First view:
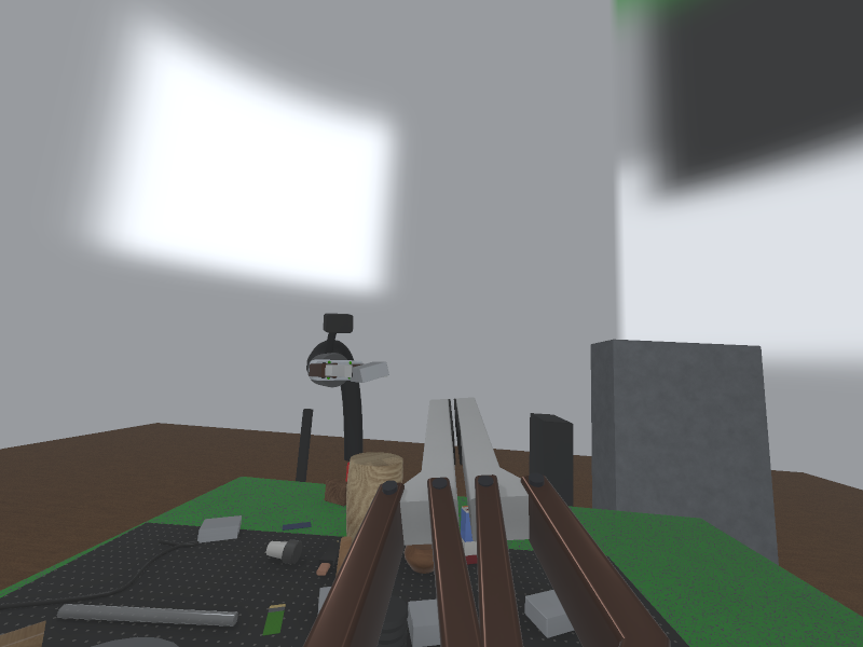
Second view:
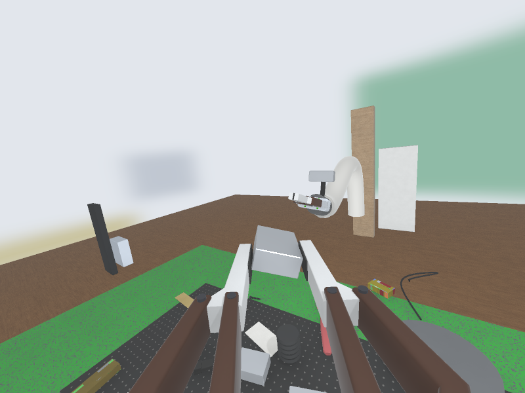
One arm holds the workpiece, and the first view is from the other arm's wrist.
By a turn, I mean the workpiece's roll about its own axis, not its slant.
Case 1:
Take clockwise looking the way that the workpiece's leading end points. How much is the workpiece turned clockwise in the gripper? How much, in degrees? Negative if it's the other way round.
16
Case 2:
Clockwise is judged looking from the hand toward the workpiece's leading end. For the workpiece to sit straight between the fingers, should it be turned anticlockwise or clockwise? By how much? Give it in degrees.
anticlockwise, 16°
